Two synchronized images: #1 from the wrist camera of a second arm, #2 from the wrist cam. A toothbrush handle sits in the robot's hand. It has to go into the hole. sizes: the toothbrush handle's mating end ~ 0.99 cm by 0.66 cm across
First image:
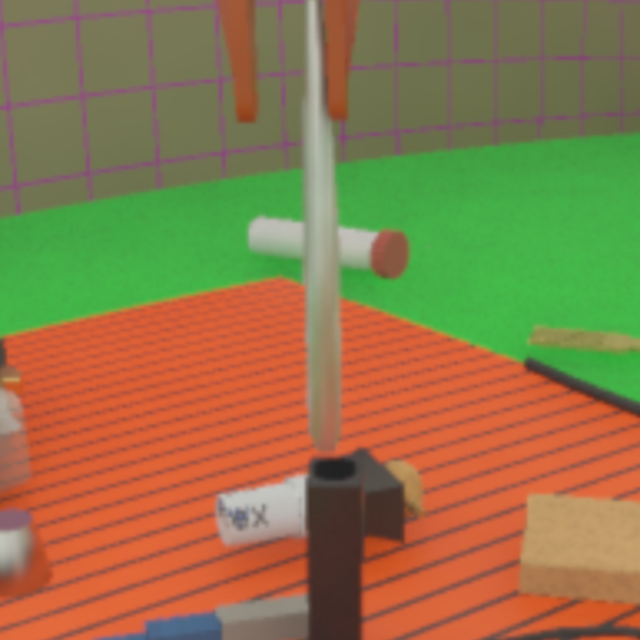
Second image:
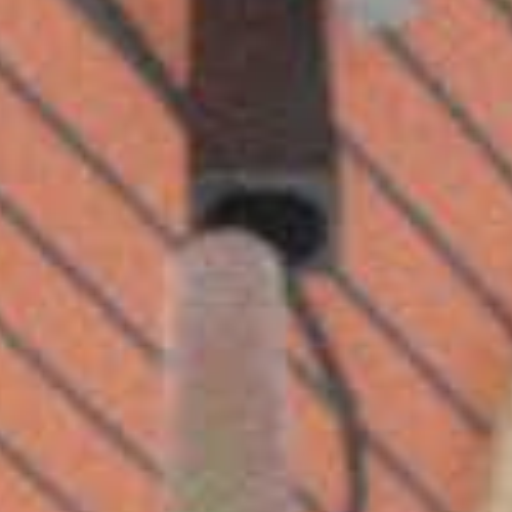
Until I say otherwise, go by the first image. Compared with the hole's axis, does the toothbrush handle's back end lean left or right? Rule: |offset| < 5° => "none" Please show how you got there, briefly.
Leading end at (325, 447)
50 mm back along its center line: (319, 198)
If it were straight, that would be at (319, 198)
The difference has a component of 0.0 px left
At about 5.43 px/mm, that's 0.0 / 5.43 = 0.0 mm
Its back end leans asin(0.0 / 50) = 0° that way
Answer: none

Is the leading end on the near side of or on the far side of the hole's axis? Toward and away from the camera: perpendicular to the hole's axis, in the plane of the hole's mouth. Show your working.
The first image: leading end at (325, 447), hole at (334, 469)
The second image: leading end at (224, 251), hole at (263, 230)
Let g be the gap along the axis, d the offset away from the first image's camera, and s the offset to the right in the first image
s ≈ -1.8 mm
In the first image it looks 4.4 mm out along the axis: 0.92 g + 0.39 d = 4.4
In the second image it looks -3.5 mm across the axis (right is positive): 1.0 d + 0.03 s = -3.5
Solving: g = 6.2 mm, d = -3.4 mm
Answer: Near side

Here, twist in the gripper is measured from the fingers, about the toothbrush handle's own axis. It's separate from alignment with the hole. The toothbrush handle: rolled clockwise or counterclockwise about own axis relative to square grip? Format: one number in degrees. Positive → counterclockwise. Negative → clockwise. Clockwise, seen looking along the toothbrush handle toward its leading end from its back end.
6
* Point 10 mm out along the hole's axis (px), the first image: (334, 423)
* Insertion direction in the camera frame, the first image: [0.04, 0.87, 0.50]
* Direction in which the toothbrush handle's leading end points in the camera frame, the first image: [0.04, 0.87, 0.50]
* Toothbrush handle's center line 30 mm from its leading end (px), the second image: (226, 449)
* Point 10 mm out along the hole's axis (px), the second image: (265, 288)
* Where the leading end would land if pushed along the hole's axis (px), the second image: (224, 215)
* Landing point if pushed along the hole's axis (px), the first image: (325, 476)
